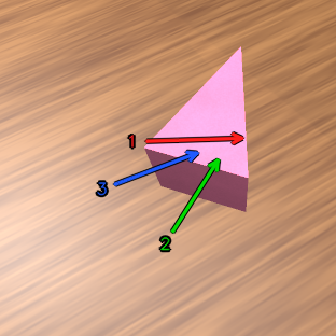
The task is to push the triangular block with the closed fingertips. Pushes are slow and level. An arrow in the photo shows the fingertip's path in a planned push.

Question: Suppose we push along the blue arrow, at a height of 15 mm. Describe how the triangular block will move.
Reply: It slides along with almost no turn.
